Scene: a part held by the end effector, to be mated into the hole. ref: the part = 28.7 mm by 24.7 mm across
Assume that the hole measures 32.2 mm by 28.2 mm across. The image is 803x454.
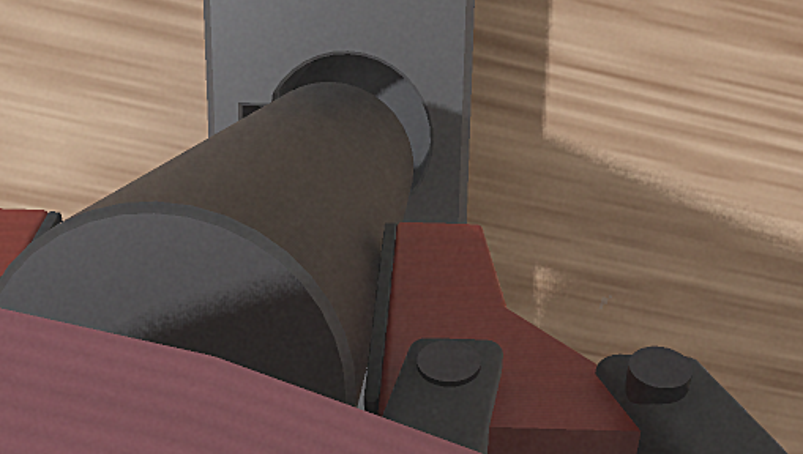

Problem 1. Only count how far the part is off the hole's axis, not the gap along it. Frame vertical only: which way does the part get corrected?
Toward the top
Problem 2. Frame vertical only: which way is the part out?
Toward the bottom
